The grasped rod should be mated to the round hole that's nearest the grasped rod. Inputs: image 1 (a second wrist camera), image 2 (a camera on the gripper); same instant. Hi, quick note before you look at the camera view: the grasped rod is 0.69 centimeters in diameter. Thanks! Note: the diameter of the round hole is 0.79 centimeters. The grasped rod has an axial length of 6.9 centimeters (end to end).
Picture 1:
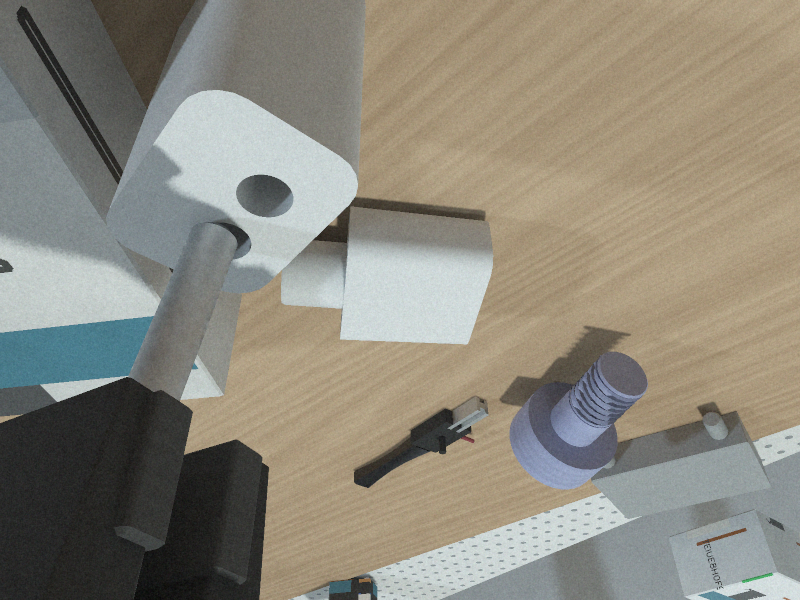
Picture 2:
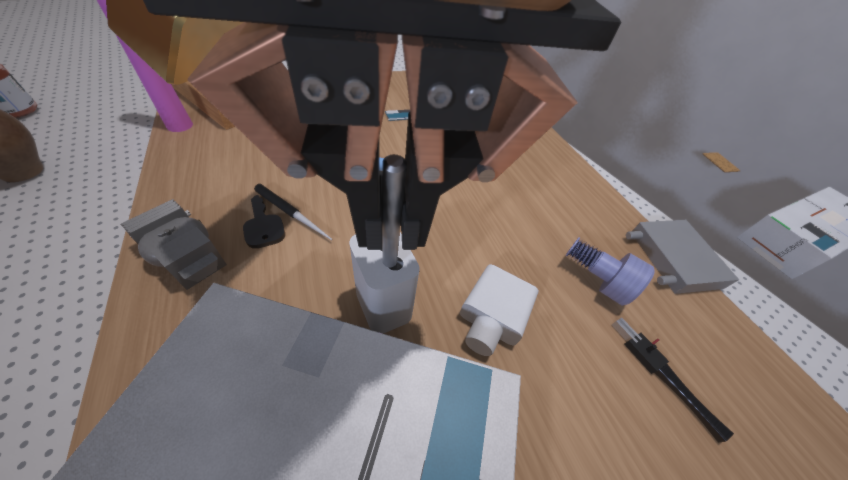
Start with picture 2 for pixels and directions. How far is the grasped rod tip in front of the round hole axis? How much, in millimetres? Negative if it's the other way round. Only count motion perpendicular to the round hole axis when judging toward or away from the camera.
-0.6
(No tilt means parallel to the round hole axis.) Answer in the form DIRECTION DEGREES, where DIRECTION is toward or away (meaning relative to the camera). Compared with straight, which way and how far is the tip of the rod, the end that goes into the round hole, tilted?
away 11
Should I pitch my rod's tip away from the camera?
No.
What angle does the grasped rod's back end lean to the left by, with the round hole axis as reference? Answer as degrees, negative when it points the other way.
-1
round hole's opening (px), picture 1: x=224, y=241
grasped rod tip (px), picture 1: x=216, y=232
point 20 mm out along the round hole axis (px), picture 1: x=200, y=351
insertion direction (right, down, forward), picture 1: [0.00, -0.76, 0.65]
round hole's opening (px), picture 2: x=395, y=263
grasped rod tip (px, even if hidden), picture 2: x=389, y=261
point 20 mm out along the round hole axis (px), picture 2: x=396, y=236
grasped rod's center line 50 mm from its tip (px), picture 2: x=392, y=199
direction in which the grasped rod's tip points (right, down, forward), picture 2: [-0.12, 0.47, 0.88]
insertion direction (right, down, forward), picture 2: [-0.10, 0.62, 0.77]
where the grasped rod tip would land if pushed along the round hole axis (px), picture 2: x=389, y=262
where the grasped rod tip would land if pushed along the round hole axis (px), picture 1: x=217, y=229
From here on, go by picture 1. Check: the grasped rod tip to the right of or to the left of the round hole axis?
left
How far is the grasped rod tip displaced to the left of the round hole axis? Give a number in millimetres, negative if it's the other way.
1.4
